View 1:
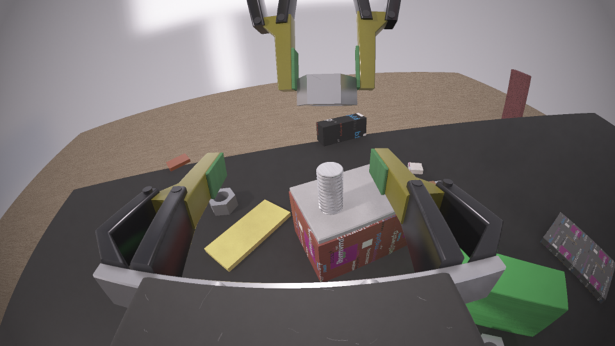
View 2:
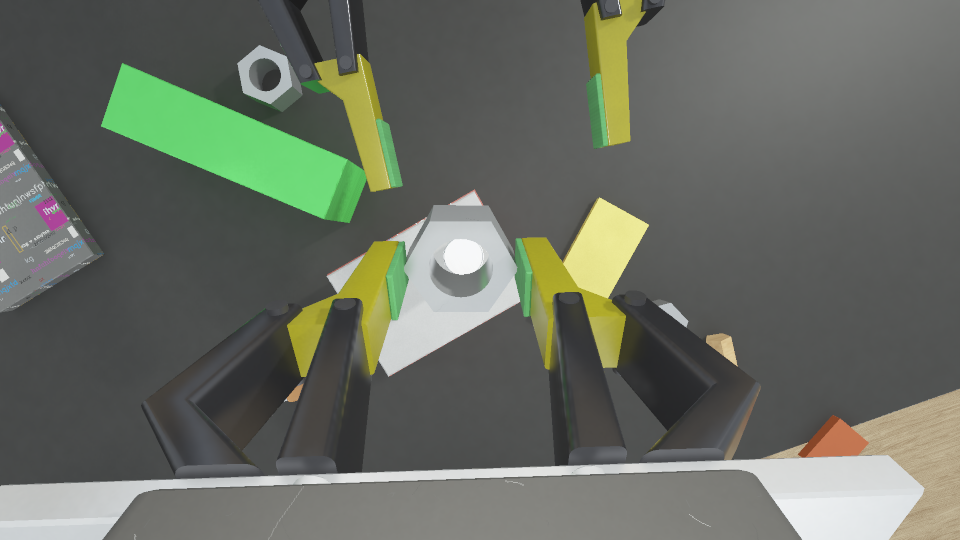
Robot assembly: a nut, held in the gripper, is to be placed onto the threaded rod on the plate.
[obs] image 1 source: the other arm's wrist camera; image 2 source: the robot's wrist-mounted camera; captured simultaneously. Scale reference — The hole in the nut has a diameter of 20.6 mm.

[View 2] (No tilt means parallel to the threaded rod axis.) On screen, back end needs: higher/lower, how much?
Higher, 22°

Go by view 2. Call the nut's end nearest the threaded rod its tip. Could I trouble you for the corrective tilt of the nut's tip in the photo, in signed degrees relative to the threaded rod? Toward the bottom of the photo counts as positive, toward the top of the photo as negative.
+22°

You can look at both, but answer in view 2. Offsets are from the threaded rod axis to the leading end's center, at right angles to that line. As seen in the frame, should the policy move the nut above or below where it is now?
Below

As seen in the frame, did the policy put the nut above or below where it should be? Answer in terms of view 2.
Above

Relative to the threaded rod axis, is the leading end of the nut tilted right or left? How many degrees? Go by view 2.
0 degrees
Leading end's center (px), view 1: (326, 105)
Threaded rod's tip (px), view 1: (329, 168)
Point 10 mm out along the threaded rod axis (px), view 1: (329, 156)
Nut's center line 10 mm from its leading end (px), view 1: (326, 89)
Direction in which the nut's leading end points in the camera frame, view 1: [0.02, 0.97, 0.23]
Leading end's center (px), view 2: (461, 248)
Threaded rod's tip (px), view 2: (463, 256)
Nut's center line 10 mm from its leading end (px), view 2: (461, 260)
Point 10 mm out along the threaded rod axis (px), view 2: (463, 257)
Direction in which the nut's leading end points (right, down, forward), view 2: [-0.03, -0.45, 0.89]
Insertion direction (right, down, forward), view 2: [-0.02, -0.09, 1.00]
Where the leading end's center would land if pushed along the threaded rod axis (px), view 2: (463, 246)
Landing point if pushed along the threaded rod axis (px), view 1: (329, 172)

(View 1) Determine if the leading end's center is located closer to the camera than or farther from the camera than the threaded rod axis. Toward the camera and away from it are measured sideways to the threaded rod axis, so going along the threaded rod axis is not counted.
Closer

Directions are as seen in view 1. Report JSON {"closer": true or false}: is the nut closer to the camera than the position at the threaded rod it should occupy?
{"closer": true}

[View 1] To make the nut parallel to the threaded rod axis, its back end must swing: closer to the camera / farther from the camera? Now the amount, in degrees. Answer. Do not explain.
22 degrees closer

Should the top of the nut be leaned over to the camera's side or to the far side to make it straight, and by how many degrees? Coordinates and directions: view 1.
To the camera's side, 22 degrees.
